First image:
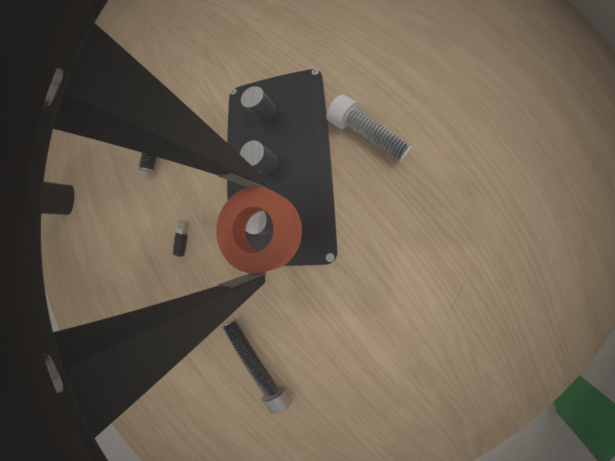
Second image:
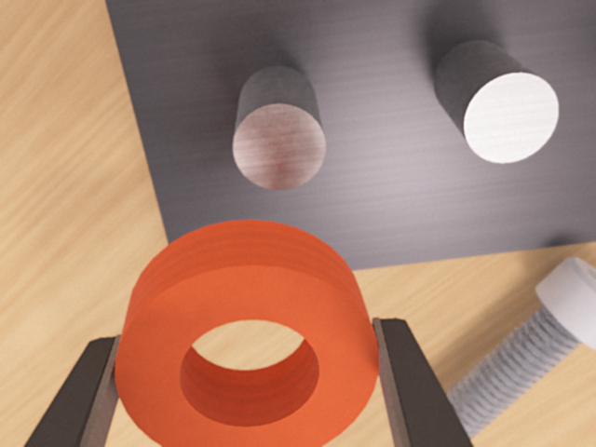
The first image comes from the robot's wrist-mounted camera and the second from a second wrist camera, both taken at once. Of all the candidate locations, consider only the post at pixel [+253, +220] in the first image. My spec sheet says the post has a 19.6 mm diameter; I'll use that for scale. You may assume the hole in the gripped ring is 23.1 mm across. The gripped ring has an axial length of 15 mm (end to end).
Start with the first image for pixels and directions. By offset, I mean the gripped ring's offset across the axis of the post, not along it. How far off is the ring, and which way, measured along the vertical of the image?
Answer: 6.7 mm toward the bottom
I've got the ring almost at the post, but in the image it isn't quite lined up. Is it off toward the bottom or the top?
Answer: bottom
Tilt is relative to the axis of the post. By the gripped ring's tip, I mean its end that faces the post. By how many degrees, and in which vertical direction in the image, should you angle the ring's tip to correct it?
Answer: 4° up
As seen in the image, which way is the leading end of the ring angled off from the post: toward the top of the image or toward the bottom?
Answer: bottom
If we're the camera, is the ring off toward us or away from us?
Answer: toward us
